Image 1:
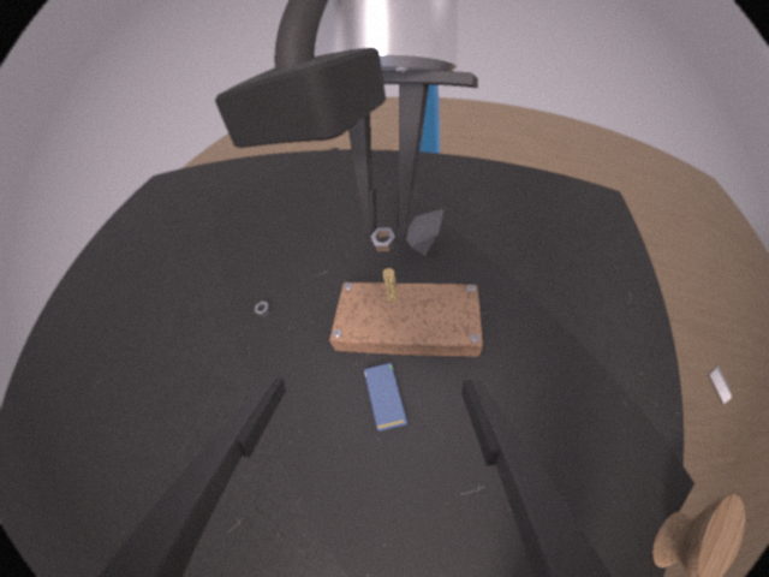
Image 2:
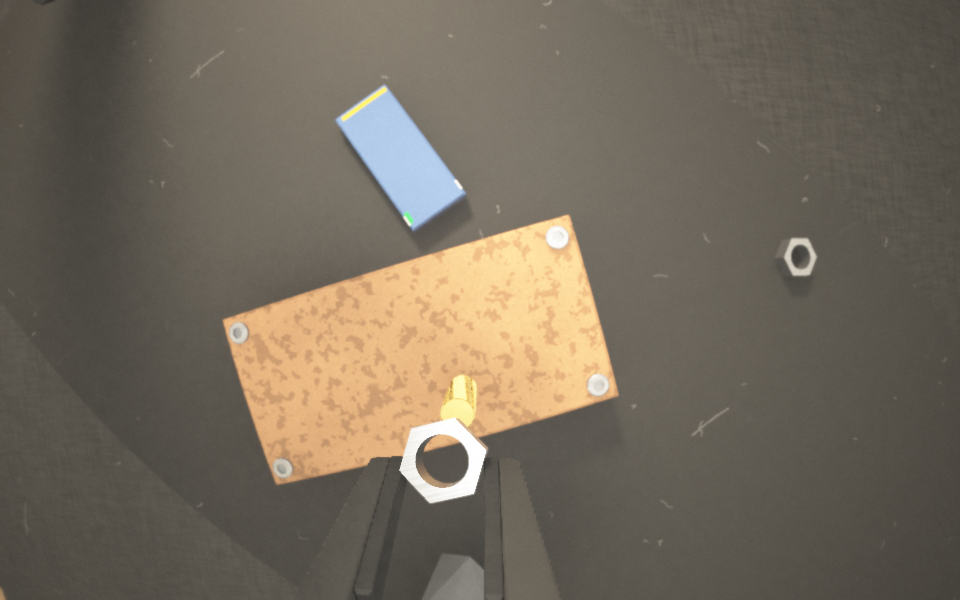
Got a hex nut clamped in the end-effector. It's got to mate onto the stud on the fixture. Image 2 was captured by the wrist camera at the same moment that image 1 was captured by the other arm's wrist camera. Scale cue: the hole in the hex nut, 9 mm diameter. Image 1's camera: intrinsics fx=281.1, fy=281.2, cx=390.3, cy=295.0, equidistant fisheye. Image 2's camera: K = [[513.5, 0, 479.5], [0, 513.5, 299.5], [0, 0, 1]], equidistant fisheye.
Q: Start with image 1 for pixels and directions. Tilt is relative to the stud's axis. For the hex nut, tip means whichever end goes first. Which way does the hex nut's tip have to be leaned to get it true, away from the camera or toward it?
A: Toward

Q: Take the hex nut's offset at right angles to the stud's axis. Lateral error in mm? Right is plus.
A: 0.7 mm

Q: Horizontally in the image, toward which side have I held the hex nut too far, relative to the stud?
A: The right.

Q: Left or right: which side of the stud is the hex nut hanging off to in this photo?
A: right

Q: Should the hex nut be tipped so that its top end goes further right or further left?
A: right
